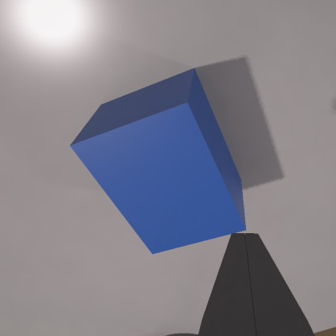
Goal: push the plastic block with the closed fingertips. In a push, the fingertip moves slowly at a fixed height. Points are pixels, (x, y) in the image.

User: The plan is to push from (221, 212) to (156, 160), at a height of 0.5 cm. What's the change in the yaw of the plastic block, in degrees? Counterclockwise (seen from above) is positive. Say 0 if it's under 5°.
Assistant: -25

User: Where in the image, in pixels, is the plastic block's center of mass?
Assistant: (172, 166)

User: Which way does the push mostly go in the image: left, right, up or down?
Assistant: left
